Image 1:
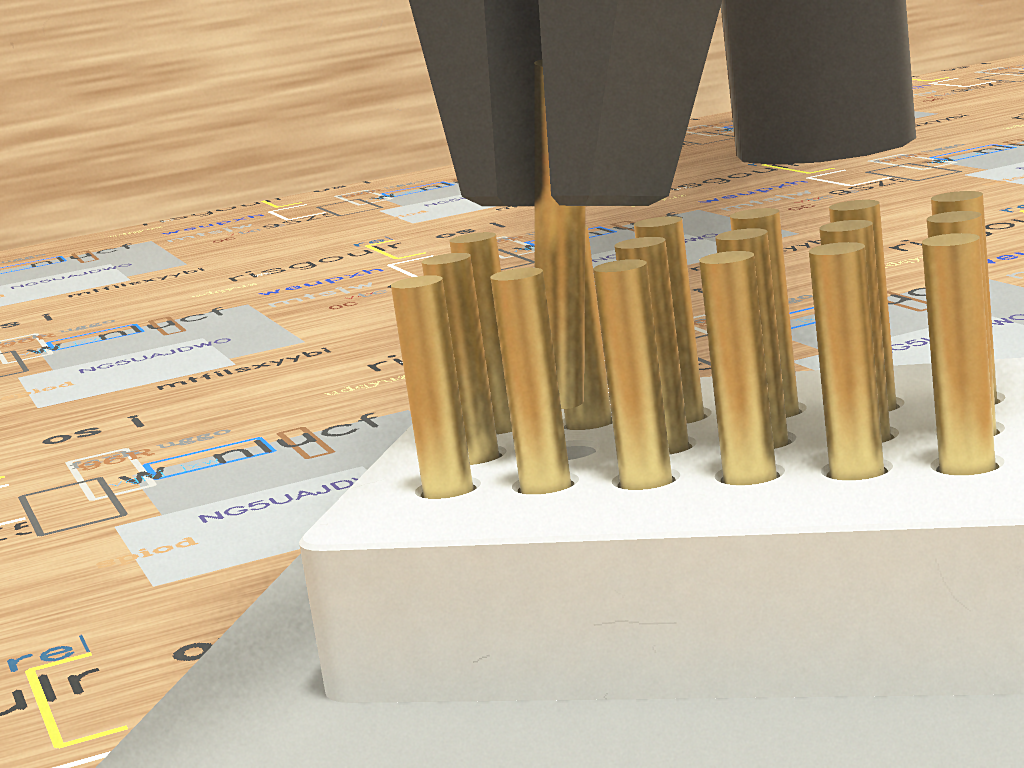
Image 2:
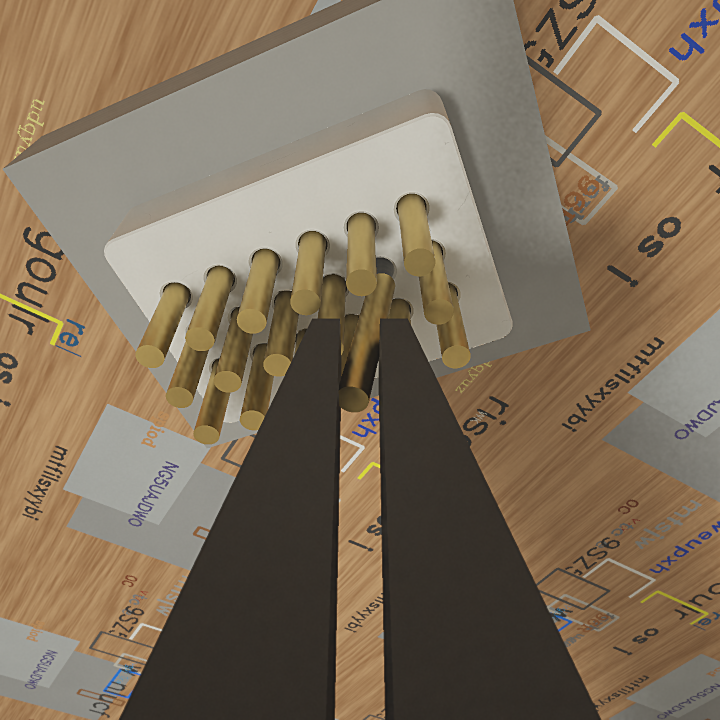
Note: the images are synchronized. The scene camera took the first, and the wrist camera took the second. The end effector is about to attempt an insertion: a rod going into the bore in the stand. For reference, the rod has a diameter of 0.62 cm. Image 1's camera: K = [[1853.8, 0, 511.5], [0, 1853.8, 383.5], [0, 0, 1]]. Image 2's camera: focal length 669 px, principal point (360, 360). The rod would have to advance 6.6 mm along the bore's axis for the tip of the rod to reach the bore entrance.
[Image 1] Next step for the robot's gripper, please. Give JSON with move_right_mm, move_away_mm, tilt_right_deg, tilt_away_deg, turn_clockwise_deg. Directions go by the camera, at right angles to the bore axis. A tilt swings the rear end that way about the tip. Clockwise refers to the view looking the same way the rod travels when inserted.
{"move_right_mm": 0.3, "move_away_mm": -0.2, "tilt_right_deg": -7, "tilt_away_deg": 5, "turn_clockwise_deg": 0}
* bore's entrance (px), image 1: (568, 450)
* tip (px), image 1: (559, 400)
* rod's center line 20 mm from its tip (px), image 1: (559, 247)
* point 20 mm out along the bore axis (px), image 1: (547, 297)
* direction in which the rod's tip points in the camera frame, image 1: [0.01, 0.94, 0.35]
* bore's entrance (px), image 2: (380, 271)
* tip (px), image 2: (382, 284)
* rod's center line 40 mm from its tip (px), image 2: (354, 390)
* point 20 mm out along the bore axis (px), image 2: (382, 315)
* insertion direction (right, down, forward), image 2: [0.00, -0.59, 0.81]
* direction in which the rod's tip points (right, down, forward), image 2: [0.16, -0.59, 0.80]
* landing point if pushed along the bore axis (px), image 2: (381, 271)
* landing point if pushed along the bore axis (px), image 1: (566, 449)
